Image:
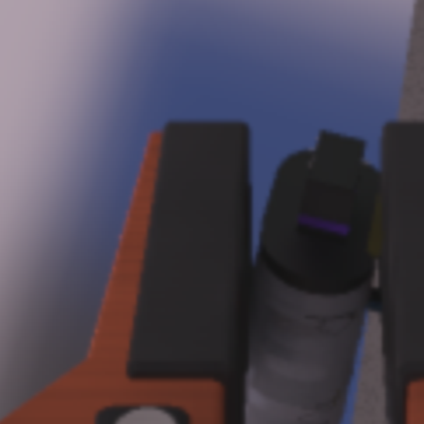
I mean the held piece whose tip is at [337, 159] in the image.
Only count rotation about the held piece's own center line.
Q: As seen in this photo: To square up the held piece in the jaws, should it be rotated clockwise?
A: no
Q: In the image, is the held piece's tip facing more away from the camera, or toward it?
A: toward
